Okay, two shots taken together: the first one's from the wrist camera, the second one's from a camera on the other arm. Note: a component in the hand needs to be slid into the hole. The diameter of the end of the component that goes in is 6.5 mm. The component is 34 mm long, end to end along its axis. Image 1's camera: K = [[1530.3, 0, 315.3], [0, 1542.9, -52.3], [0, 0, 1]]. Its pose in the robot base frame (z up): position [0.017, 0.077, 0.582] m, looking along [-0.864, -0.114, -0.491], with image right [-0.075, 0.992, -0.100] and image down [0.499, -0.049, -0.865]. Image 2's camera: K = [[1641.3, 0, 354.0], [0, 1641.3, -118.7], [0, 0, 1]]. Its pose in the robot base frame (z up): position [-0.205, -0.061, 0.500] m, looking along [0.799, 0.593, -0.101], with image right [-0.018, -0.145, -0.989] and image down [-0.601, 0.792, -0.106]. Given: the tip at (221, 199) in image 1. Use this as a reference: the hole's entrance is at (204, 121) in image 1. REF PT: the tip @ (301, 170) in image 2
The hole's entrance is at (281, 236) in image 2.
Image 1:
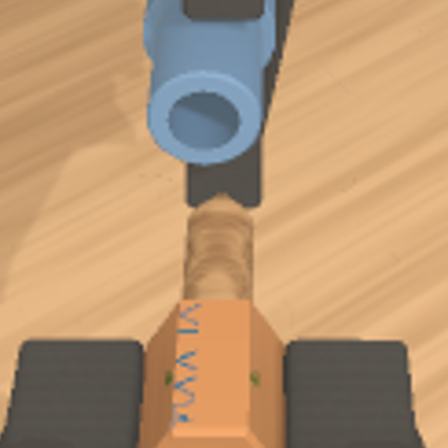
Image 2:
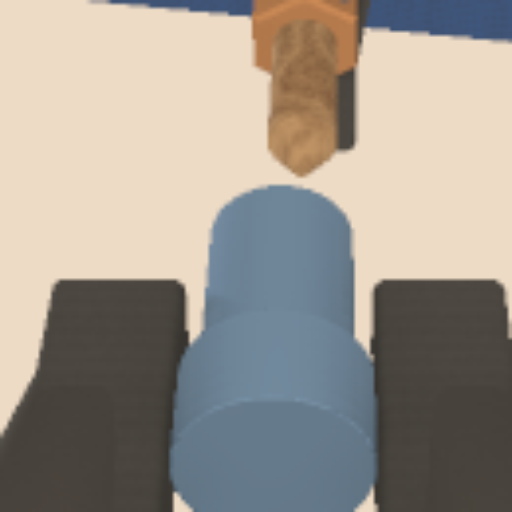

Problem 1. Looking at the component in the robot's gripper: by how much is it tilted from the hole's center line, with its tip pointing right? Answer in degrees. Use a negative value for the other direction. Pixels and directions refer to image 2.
-0.1
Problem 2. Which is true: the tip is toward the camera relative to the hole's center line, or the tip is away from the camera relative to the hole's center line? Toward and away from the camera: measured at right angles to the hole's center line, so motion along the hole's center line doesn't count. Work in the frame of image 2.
away
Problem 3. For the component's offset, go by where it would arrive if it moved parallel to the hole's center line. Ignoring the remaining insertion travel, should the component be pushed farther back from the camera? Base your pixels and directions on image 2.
No.
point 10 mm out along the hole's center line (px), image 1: (200, 182)
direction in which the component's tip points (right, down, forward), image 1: [-0.03, -0.51, 0.86]
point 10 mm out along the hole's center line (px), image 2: (284, 157)
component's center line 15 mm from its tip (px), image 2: (304, 69)
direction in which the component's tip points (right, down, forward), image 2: [0.01, 0.52, -0.86]
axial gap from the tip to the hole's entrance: 10.7 mm
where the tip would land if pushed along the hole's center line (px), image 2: (299, 254)
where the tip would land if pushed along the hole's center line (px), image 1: (224, 132)
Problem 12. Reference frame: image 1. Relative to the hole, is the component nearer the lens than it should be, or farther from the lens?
Farther
